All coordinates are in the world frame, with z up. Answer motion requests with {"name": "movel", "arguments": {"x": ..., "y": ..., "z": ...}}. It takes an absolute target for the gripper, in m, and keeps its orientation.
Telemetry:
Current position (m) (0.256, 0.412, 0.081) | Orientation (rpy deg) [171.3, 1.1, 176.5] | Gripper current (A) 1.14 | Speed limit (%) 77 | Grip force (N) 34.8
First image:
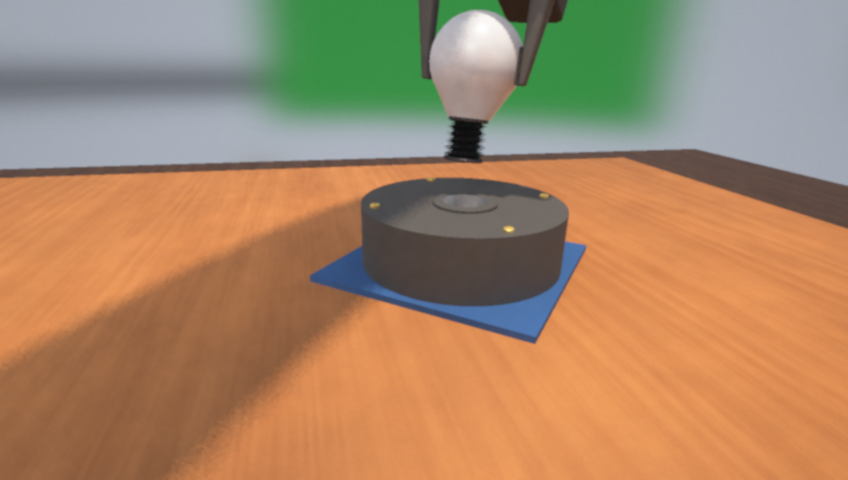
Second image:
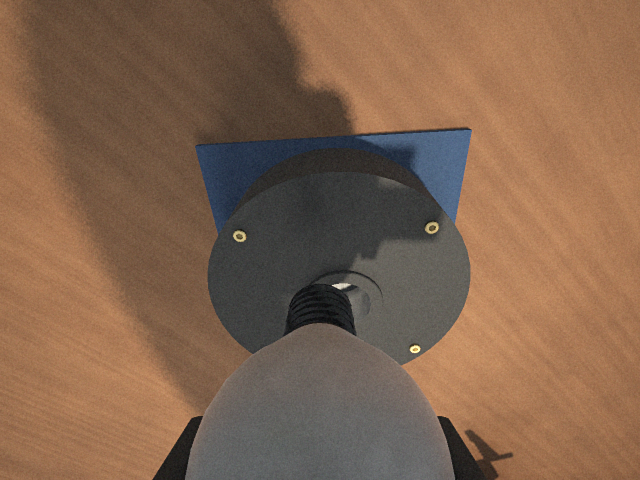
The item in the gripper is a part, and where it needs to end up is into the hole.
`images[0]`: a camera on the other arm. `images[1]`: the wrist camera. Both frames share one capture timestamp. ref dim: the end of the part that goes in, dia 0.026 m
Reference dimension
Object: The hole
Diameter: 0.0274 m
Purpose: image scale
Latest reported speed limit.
77%

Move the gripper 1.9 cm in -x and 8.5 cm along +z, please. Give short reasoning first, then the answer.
Now at (0.256, 0.412, 0.081)
Move by (-0.019, 0.000, 0.085)
x: 0.256 - 0.019 = 0.237
y: 0.412 + 0.000 = 0.412
z: 0.081 + 0.085 = 0.166
Answer: {"name": "movel", "arguments": {"x": 0.237, "y": 0.412, "z": 0.166}}
